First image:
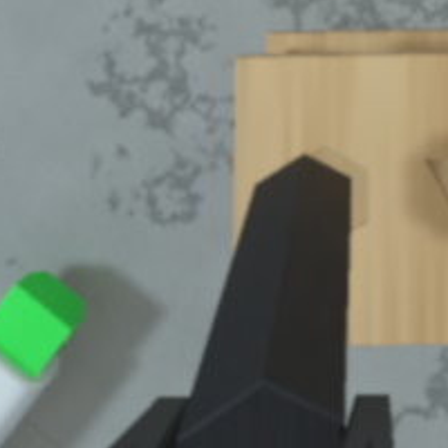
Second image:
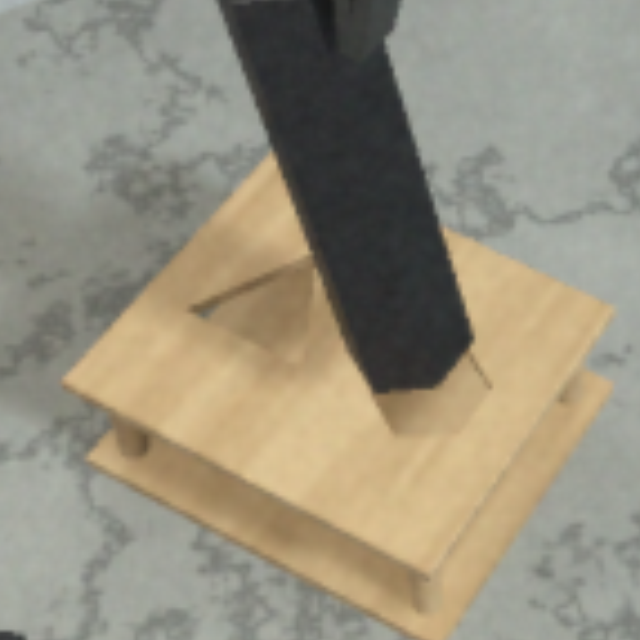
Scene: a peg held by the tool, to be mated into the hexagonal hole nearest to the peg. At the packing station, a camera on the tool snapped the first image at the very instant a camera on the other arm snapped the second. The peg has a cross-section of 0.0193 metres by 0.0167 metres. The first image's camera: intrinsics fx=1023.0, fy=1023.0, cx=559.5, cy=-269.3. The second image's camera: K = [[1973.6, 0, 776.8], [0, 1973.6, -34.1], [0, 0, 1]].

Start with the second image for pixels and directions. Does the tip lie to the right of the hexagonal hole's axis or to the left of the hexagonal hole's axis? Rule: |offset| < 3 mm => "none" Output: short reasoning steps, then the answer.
Tip at (412, 347), hexagonal hole at (430, 388)
Gap along the axis ≈ 16.1 mm
Pushed straight in, it lands at (418, 406)
Its miss has a component of 13.5 px to the left
Scale that way ≈ 6.54 px/mm
Offset = 13.5 / 6.54 = 2.1 mm
=> none

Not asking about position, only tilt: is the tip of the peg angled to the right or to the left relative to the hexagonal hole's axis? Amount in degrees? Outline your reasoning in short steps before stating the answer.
Tip at (412, 347)
50 mm back along its center line: (331, 110)
If it were straight, that would be at (388, 131)
The difference has a component of 55.1 px to the left
At about 7.71 px/mm, that's 55.1 / 7.71 = 7.1 mm
Its rear end leans asin(7.1 / 50) = 8° that way, so its tip points to the right
=> right, 8°

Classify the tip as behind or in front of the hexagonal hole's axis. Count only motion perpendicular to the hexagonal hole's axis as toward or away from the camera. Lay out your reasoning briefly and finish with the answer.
The second image: tip at (412, 347), hexagonal hole at (430, 388)
The first image: tip at (303, 208), hexagonal hole at (324, 196)
Let g be the gap along the axis, d the offset away from the second image's camera, and s the offset to the right in the second image
s ≈ -2.1 mm
In the second image it looks 6.3 mm out along the axis: 0.55 g + 0.84 d = 6.3
In the first image it looks -2.1 mm across the axis (right is positive): 0.94 d - 0.33 s = -2.1
Solving: g = 16.0 mm, d = -3.0 mm
=> in front

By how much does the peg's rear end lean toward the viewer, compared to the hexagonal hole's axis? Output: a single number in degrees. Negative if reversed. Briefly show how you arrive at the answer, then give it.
If it were straight, the peg would be seen about 34° from end-on
It's seen about 41° from end-on
Its rear end leans 41 - 34 = 7° away from the viewer, so its tip points toward the viewer
=> -7
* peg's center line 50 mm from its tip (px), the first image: (281, 347)
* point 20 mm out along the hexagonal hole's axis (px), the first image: (299, 238)
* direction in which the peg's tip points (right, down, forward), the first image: [-0.19, 0.10, 0.98]
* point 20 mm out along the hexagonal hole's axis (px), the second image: (422, 314)
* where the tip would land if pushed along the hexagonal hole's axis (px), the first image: (323, 177)
